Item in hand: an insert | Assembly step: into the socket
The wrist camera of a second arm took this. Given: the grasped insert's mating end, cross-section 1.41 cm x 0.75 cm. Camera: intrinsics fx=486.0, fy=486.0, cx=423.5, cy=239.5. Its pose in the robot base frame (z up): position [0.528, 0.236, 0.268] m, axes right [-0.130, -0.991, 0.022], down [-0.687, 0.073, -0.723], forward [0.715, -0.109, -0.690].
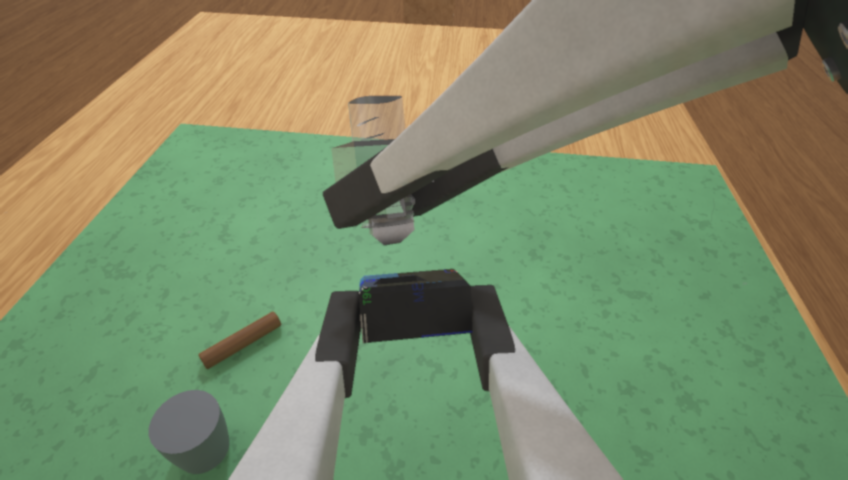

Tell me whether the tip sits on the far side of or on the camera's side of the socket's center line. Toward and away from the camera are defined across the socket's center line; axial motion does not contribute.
far side
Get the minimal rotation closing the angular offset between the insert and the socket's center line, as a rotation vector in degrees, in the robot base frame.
[2, 0, -1]
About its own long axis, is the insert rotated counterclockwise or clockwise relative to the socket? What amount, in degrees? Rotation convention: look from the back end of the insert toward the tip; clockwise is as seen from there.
22° counterclockwise
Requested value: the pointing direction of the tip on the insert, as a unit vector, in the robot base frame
[-0.60, -0.04, -0.80]
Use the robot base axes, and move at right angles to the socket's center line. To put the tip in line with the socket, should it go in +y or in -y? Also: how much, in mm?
1.7 mm -y
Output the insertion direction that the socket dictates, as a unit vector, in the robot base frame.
[-0.60, 0.00, -0.80]
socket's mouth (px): (399, 279)
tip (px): (390, 243)
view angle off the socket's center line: 78°
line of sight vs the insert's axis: 83°
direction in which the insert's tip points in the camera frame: [0.10, 0.99, 0.13]
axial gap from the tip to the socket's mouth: 10.4 mm
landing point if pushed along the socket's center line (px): (392, 276)
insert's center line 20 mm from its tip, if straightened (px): (386, 180)
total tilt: 2°
